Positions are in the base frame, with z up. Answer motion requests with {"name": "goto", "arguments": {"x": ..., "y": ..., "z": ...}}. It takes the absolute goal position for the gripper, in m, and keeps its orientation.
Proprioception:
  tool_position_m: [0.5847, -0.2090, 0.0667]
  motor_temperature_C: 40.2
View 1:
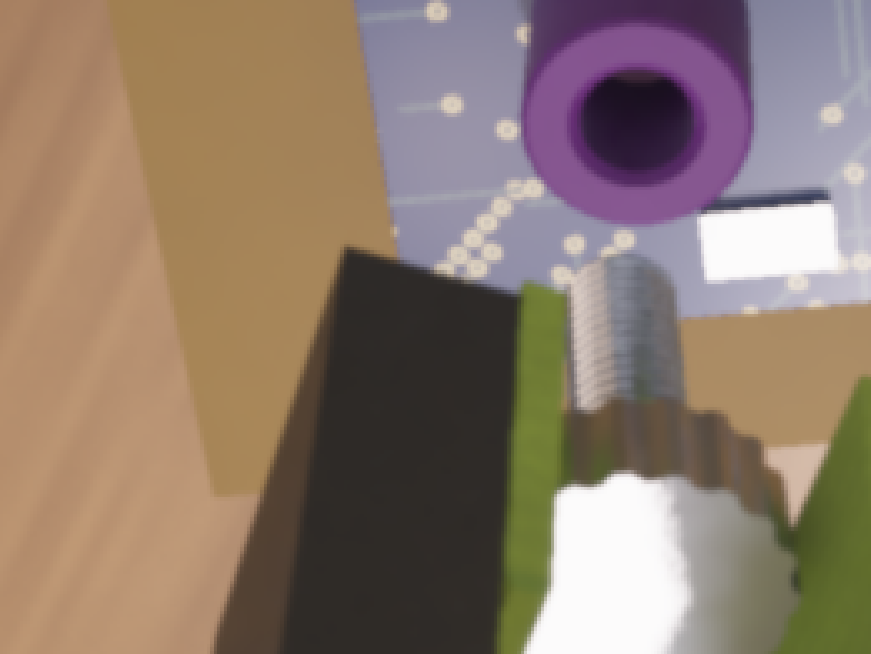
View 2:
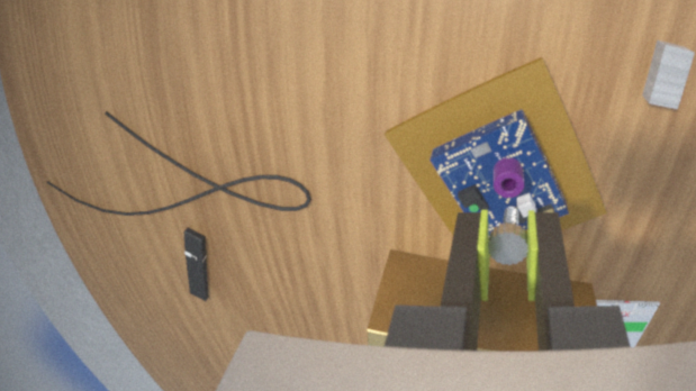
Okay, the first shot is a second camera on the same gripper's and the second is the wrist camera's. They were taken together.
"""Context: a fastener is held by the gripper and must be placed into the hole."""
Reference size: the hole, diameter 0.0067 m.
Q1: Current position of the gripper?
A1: [0.5847, -0.2090, 0.0667]

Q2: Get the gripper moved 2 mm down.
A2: {"name": "goto", "arguments": {"x": 0.5847, "y": -0.2090, "z": 0.0647}}
